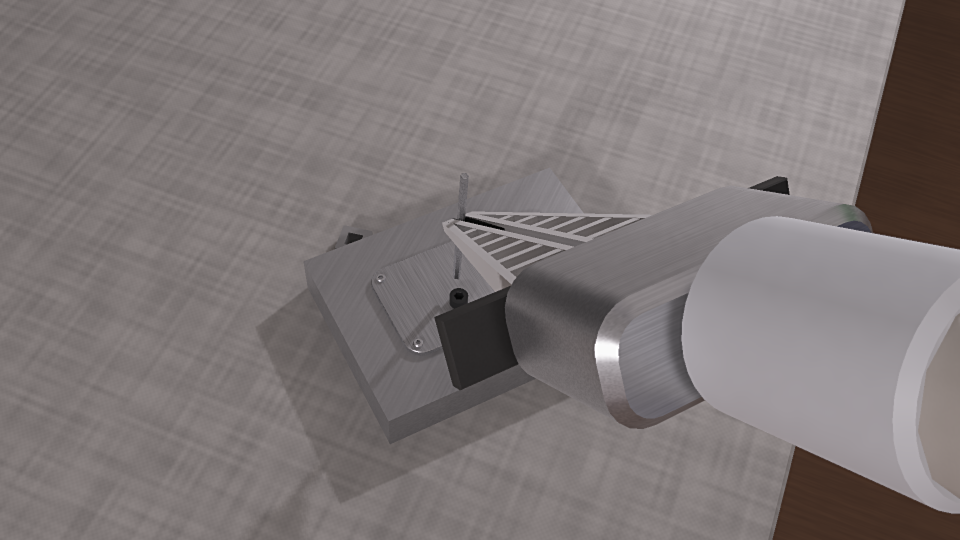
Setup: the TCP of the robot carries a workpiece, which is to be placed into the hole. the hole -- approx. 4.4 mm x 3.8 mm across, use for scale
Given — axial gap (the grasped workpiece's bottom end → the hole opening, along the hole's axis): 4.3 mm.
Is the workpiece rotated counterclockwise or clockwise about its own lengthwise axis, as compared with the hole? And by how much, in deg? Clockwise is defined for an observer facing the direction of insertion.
Can't tell exactly from this view: probably between 27 deg clockwise and 11 deg counterclockwise. I'd look again from closer, or from another side.
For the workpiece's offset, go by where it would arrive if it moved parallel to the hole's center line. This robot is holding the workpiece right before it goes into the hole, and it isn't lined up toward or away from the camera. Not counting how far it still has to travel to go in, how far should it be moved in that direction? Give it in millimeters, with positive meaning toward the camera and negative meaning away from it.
+7.6 mm
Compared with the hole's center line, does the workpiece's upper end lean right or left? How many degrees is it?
Right, 1 deg
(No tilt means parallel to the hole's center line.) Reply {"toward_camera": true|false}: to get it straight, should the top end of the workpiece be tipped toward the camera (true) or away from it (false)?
{"toward_camera": false}
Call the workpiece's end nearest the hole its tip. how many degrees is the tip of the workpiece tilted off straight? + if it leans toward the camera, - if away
-2°
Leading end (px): (456, 276)
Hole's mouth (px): (458, 295)
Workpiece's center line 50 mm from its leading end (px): (461, 211)
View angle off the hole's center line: 35 deg
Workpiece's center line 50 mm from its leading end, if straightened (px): (459, 207)
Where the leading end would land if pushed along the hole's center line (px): (456, 282)
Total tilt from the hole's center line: 3 deg
